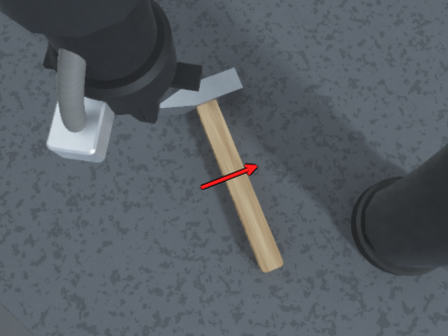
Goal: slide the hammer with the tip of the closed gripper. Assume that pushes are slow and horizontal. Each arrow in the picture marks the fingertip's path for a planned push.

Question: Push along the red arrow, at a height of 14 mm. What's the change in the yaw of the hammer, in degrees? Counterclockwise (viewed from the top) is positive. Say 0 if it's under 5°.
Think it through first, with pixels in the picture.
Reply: The push goes from [202, 187] to [255, 166].
In the picture, it goes mostly right.
The center of mass is at [208, 104].
The push's line passes below the center of mass.
Pushing right, below the center of mass, turns it counterclockwise.
Answer: 25
